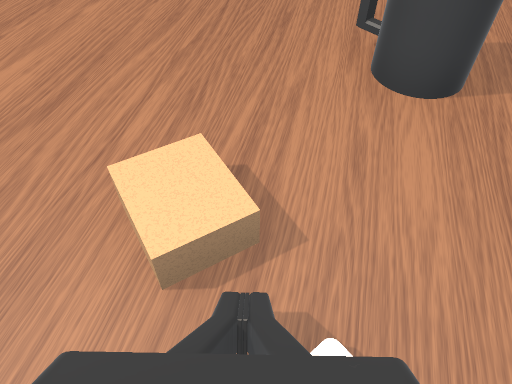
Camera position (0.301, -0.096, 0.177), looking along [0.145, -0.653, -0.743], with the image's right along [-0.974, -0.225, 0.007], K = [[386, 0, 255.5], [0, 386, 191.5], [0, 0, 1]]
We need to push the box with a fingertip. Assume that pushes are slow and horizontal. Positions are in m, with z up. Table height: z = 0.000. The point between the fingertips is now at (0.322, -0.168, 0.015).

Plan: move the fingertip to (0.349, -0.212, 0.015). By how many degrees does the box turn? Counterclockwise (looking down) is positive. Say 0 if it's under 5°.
7

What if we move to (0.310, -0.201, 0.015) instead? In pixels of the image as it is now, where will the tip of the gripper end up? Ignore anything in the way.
(284, 253)

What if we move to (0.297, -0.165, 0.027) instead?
(301, 318)

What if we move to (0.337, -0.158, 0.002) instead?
(206, 336)
